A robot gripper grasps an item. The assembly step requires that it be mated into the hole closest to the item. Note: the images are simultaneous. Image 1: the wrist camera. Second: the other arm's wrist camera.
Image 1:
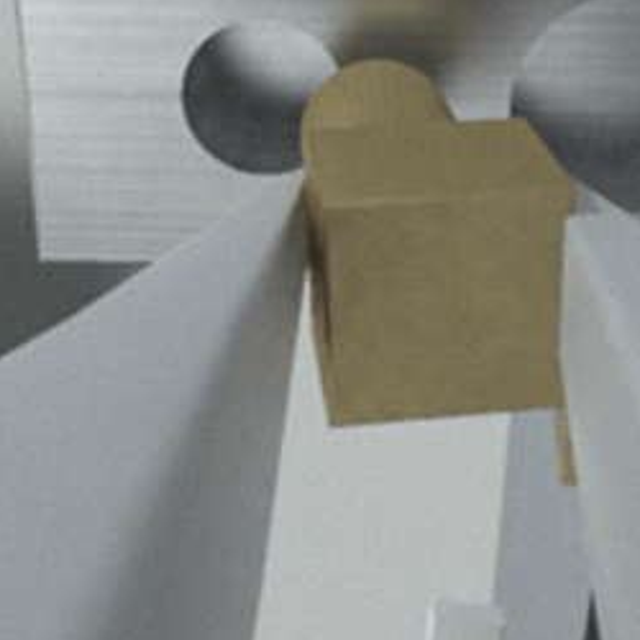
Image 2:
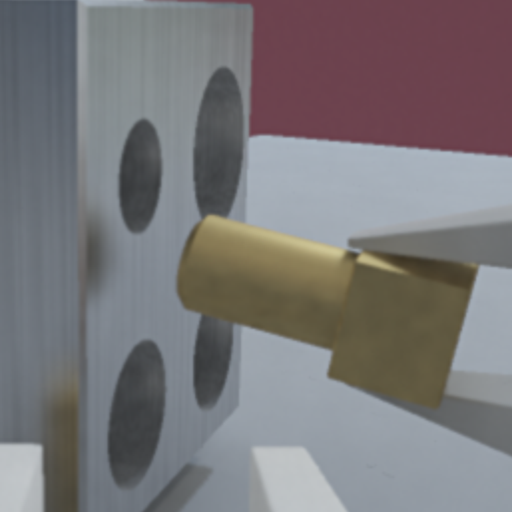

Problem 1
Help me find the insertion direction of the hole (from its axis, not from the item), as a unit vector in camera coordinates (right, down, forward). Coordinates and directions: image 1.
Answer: [0.03, -0.38, 0.92]
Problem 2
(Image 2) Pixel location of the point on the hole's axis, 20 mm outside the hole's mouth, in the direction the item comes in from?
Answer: [236, 184]
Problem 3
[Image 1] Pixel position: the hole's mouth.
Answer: [263, 99]
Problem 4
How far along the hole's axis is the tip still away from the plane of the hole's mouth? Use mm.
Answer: 11 mm
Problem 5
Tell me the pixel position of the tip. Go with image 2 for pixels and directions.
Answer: [190, 260]
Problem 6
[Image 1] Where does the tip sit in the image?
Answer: [374, 127]
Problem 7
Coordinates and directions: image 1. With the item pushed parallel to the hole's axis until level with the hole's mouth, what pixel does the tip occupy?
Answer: [377, 101]
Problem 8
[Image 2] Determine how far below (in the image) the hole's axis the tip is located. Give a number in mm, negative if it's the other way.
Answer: 16
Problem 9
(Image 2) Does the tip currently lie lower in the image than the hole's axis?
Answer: yes
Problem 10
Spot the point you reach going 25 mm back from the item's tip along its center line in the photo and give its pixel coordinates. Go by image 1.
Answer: [402, 196]
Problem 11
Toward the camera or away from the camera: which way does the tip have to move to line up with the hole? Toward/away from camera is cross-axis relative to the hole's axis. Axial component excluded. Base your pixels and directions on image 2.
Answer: toward
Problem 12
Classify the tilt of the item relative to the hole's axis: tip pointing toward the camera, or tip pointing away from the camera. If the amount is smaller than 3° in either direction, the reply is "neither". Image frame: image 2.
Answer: toward
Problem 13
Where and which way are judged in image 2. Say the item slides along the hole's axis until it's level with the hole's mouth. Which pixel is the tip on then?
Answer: [140, 255]
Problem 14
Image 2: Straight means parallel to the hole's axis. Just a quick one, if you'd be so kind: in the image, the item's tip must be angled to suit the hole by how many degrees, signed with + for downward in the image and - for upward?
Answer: +9°
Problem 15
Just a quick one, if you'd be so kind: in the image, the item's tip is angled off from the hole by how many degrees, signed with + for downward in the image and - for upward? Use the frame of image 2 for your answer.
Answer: -9°
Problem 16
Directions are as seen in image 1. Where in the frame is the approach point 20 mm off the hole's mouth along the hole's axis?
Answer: [244, 151]
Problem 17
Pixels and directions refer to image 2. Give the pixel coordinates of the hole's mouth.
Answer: [141, 177]
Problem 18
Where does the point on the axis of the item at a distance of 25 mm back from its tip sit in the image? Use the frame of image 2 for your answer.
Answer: [310, 292]
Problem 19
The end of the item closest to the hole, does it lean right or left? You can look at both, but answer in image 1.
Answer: It leans left.
